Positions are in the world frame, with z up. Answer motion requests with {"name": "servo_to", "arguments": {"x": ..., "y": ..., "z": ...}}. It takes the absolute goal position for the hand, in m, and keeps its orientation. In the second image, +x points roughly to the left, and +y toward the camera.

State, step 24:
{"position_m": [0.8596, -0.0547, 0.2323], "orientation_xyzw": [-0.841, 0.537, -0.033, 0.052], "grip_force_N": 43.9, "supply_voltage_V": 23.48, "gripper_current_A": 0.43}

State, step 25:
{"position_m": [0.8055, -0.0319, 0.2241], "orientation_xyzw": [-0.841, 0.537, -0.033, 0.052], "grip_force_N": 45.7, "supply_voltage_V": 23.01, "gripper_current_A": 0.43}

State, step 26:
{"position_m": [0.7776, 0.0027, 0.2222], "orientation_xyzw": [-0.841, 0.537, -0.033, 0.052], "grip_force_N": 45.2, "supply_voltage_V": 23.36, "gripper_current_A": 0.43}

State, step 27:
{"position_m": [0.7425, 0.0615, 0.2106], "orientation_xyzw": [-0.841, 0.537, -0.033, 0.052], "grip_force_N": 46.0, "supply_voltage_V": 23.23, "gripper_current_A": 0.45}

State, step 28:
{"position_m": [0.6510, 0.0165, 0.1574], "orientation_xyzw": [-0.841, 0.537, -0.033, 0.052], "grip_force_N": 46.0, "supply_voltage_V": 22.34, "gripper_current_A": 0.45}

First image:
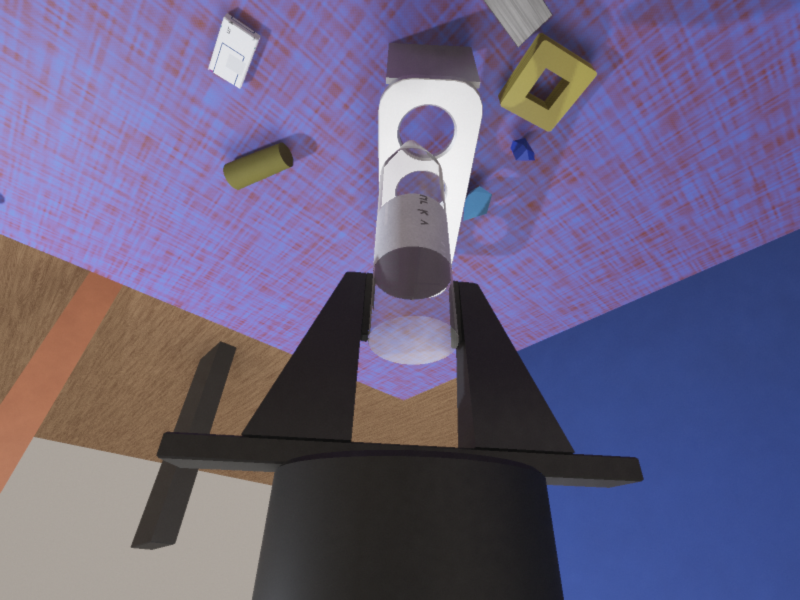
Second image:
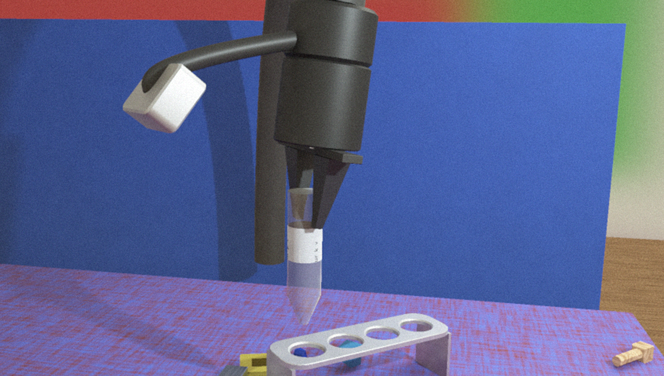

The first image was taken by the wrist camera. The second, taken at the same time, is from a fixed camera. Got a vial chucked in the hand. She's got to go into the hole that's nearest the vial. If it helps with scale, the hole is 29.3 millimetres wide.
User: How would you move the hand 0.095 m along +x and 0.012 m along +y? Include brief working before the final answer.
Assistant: Now at [0.6510, 0.0165, 0.1574]
Move by [0.0950, 0.0120, 0.0000]
x: 0.6510 + 0.0950 = 0.7460
y: 0.0165 + 0.0120 = 0.0285
z: 0.1574 + 0.0000 = 0.1574
So: {"name": "servo_to", "arguments": {"x": 0.7460, "y": 0.0285, "z": 0.1574}}
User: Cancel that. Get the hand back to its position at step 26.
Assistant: {"name": "servo_to", "arguments": {"x": 0.7776, "y": 0.0027, "z": 0.2222}}
